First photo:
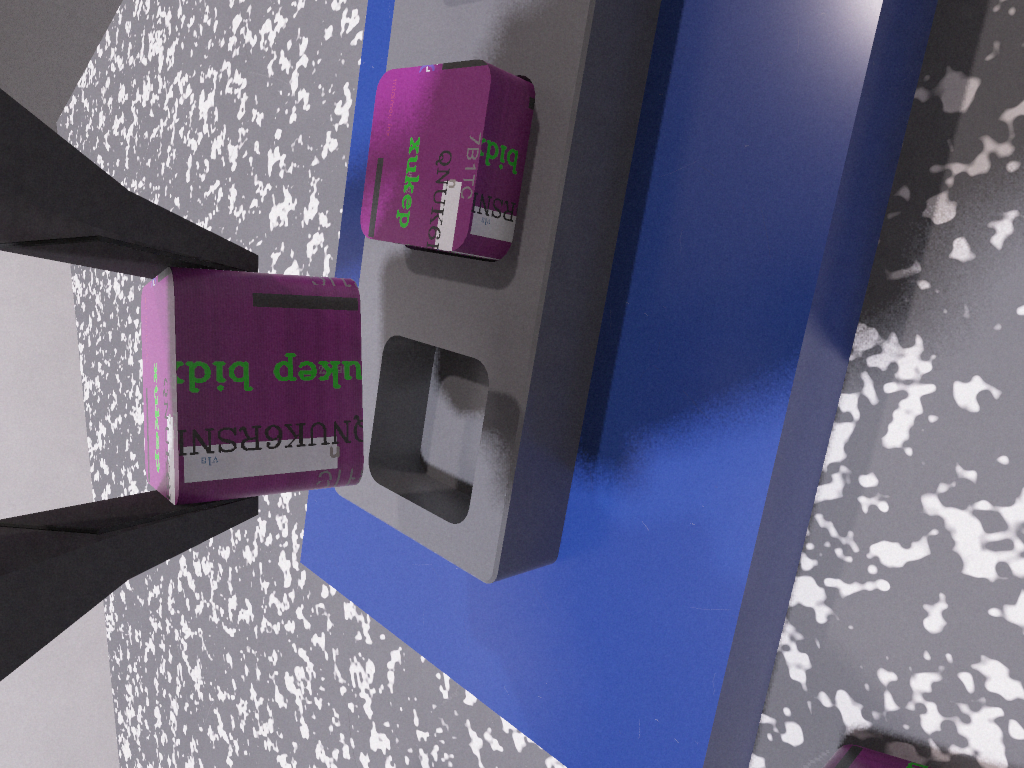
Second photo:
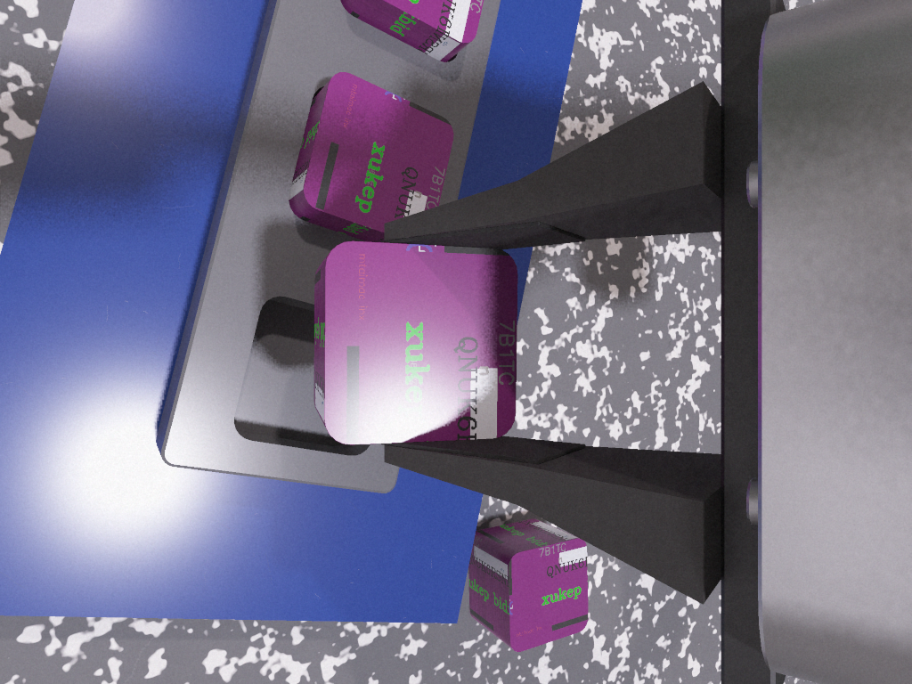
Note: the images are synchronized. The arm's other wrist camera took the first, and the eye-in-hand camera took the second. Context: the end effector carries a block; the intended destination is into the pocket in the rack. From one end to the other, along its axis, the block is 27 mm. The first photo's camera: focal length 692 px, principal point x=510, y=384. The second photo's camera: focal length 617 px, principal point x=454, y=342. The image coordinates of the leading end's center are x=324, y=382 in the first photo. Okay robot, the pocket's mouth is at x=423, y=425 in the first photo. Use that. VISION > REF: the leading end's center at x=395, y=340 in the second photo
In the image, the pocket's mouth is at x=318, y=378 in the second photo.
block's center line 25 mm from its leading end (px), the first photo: x=169, y=385
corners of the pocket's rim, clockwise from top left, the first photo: x=385, y=331, x=492, y=363, x=465, y=531, x=365, y=477
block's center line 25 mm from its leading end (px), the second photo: x=423, y=343
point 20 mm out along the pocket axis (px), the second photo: x=345, y=384
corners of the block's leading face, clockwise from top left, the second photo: x=314, y=257, x=471, y=264, x=469, y=417, x=313, y=421
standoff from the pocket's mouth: 29.1 mm
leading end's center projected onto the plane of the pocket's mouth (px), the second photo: x=349, y=339
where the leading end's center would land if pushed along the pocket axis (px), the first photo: x=447, y=381
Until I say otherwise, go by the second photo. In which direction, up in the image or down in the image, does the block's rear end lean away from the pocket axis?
down
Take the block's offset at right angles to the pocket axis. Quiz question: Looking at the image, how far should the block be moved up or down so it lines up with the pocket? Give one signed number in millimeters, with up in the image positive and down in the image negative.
-10.4 mm
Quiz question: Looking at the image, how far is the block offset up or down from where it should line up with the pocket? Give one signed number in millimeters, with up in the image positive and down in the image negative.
+10.4 mm
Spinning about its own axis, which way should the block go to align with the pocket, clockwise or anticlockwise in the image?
It should go clockwise.
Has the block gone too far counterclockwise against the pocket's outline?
Yes
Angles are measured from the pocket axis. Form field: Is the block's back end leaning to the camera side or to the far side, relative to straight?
The back end leans 12° to the camera side.
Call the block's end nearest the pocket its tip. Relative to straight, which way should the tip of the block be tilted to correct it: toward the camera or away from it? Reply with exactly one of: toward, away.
toward
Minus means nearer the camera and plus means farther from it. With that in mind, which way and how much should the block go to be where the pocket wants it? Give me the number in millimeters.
-6.7 mm
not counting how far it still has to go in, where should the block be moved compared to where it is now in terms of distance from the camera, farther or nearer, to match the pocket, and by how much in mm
nearer, 6.7 mm
